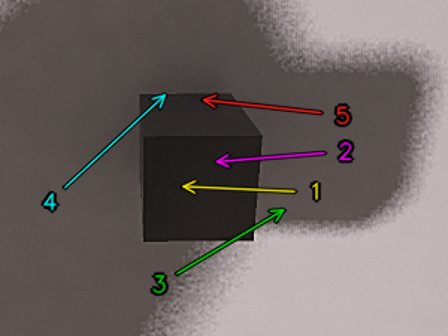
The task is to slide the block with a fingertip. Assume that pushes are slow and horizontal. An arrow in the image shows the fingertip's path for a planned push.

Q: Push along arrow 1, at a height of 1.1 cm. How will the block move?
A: It slides, and turns clockwise by about 50° (seen from above).
